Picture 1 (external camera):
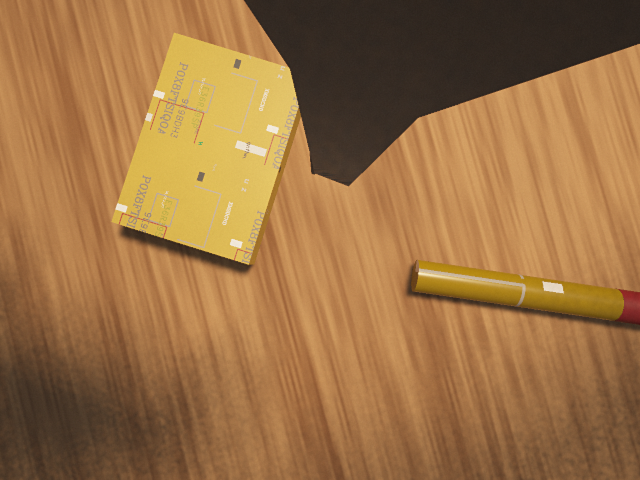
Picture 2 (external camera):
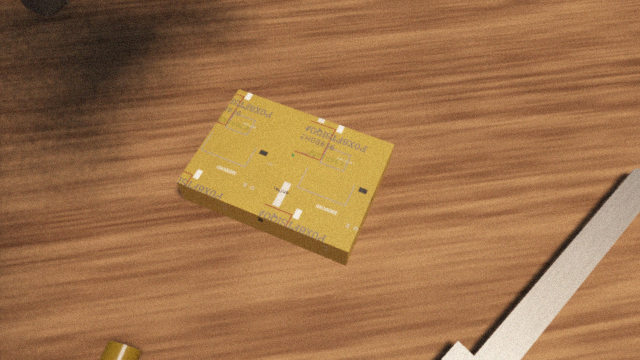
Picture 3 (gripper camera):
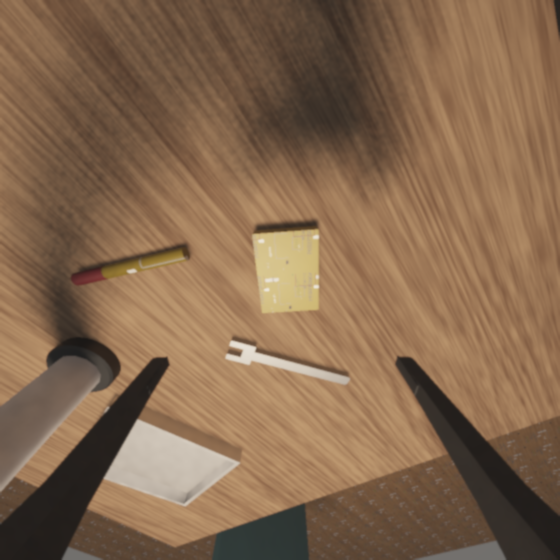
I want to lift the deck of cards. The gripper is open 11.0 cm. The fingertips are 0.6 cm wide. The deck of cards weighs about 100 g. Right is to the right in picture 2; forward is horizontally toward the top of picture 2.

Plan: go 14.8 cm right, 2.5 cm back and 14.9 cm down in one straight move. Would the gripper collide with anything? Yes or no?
No
